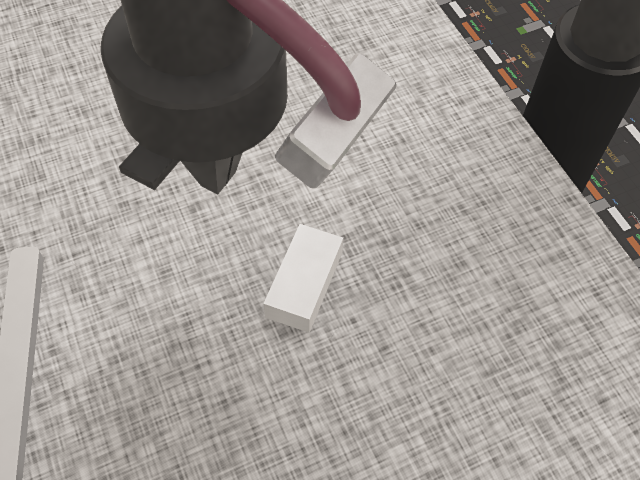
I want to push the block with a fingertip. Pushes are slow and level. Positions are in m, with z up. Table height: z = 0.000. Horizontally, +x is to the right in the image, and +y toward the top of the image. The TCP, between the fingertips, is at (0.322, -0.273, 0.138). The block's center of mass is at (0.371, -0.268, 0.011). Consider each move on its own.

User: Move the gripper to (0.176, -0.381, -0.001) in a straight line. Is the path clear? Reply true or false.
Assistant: false

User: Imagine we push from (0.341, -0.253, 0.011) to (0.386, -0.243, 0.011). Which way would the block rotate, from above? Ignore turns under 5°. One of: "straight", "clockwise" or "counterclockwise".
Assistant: clockwise

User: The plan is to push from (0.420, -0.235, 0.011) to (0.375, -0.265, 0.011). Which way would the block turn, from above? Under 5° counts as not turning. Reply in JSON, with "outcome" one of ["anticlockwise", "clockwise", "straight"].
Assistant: {"outcome": "anticlockwise"}

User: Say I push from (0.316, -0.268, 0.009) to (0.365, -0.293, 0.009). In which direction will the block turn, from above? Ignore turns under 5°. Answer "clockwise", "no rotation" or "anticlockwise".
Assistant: anticlockwise

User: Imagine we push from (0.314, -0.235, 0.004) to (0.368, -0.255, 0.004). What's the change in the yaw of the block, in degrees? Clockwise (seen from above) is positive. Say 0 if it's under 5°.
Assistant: 11

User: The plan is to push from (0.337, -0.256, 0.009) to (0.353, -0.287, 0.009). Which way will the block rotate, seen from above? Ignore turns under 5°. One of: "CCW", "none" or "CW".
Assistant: CCW

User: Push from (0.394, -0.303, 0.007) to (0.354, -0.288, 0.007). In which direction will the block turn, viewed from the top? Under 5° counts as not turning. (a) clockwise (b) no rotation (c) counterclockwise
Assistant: a

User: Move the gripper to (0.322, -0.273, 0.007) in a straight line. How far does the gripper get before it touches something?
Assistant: All the way

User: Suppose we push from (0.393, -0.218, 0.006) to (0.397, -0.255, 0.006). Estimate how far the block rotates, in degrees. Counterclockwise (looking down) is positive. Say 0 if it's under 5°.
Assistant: -24

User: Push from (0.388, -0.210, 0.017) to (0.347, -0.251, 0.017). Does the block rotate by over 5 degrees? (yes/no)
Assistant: yes

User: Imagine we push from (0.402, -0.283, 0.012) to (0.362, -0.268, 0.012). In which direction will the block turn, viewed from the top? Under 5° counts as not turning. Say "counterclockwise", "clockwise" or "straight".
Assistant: clockwise

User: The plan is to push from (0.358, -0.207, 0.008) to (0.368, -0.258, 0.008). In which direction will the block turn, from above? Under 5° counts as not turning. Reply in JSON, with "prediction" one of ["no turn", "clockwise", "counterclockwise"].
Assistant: {"prediction": "clockwise"}
